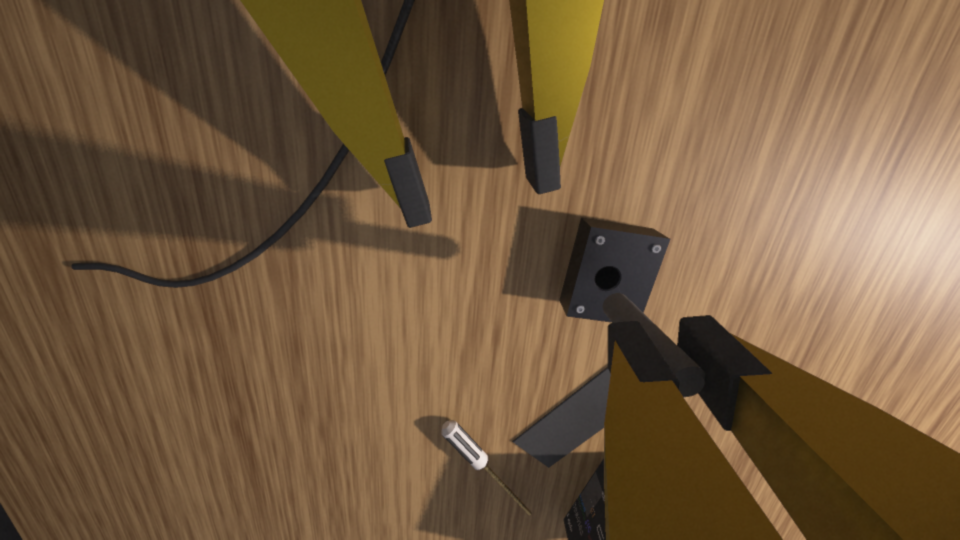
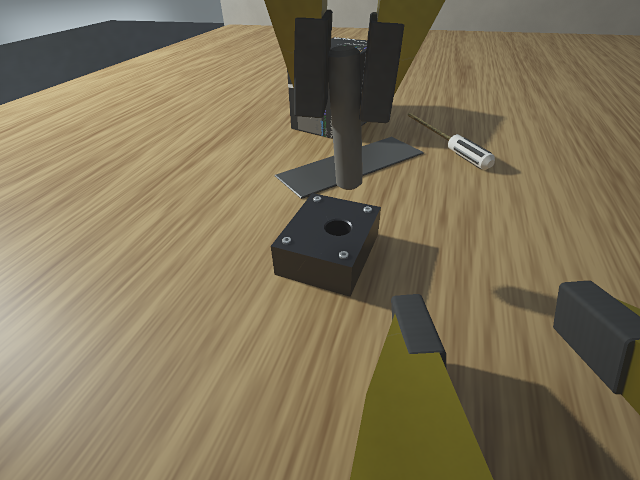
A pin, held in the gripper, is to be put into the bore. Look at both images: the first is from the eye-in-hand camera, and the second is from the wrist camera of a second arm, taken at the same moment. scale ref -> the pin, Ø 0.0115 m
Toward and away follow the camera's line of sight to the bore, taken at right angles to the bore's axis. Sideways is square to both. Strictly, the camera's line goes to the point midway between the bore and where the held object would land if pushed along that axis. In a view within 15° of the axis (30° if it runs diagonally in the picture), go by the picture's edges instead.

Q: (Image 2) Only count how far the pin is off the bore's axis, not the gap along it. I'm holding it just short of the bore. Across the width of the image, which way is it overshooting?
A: To the right.

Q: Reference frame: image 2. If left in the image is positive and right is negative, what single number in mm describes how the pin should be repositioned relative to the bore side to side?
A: +5 mm

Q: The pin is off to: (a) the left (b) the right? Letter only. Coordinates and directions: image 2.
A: b

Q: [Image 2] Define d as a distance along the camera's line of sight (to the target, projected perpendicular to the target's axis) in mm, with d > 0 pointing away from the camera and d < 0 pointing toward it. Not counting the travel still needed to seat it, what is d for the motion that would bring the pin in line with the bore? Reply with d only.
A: -1

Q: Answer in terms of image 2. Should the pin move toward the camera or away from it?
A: toward

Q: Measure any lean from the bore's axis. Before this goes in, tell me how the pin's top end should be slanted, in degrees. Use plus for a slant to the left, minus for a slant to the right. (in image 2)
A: -4°
